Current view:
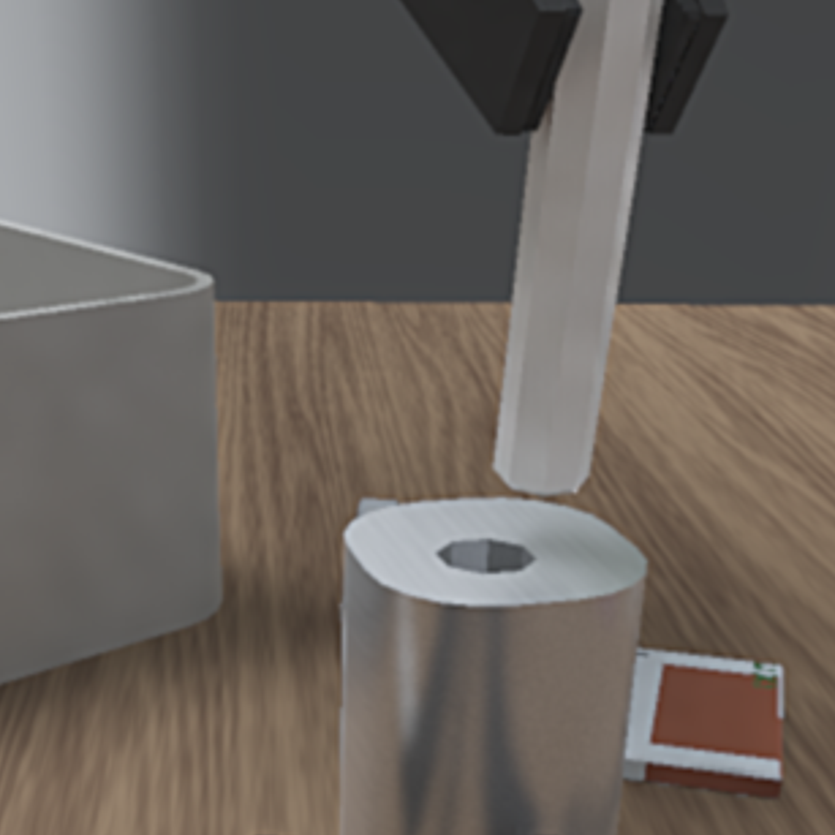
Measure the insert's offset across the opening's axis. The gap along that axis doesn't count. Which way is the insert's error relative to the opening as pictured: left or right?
Right

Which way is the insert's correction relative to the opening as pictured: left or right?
Left

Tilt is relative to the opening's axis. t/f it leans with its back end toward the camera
true

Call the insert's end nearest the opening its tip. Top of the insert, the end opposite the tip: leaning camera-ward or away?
Camera-ward

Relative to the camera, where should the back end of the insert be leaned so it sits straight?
Away from the camera

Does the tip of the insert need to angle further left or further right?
Further right

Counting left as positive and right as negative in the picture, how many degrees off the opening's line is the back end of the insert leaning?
-3°

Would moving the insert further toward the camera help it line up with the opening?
Yes

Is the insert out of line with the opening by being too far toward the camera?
No

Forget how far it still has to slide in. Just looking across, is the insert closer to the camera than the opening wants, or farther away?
farther away
